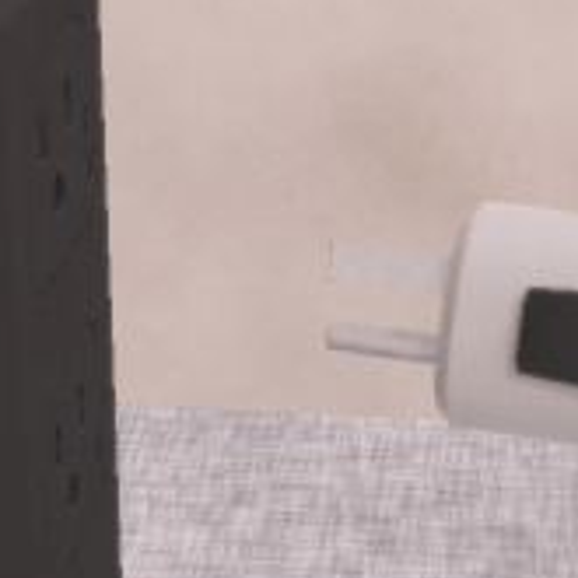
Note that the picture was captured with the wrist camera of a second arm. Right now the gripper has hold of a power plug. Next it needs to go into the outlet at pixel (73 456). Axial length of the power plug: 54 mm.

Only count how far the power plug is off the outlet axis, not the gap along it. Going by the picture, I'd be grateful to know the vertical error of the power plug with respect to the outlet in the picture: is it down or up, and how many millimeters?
Up, 27.4 mm
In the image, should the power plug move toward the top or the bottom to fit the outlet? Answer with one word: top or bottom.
bottom
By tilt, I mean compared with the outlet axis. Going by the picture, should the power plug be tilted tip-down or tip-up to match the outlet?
tip-down
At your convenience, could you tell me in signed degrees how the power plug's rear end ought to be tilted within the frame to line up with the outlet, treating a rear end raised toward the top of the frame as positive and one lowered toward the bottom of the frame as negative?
+3°
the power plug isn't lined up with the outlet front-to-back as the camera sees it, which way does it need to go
forward, toward the camera
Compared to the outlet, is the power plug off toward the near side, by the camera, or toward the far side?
Toward the far side, 19.2 mm.
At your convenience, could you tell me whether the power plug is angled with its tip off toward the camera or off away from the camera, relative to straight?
Away
